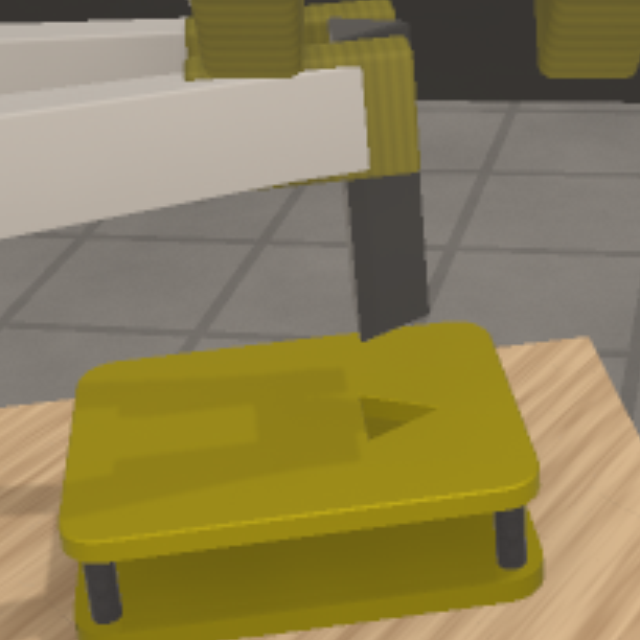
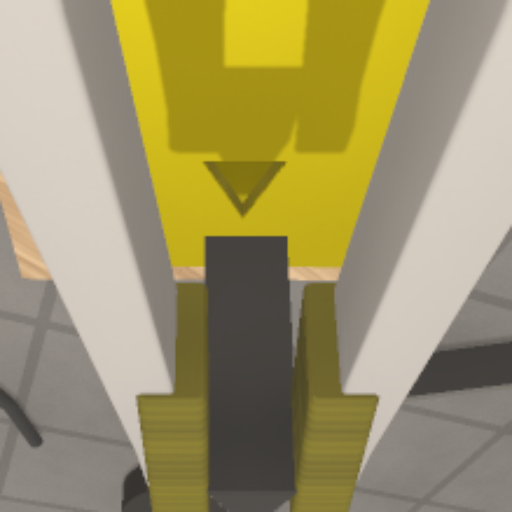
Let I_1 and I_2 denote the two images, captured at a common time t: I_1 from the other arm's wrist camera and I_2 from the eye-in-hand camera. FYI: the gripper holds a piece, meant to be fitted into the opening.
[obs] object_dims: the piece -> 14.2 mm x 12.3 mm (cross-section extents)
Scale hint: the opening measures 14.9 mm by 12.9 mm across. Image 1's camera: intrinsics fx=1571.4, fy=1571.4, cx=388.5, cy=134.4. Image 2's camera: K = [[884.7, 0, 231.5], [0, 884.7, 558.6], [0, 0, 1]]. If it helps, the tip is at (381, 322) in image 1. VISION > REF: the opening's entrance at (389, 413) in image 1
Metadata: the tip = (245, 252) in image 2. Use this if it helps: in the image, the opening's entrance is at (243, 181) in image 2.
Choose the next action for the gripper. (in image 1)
It's lined up and straight, so push it straight in.
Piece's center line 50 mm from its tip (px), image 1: (357, 36)
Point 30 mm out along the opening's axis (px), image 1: (376, 255)
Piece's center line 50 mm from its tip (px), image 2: (251, 497)
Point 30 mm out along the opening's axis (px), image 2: (246, 306)
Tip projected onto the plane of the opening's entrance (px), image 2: (243, 181)
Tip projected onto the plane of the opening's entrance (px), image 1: (388, 413)
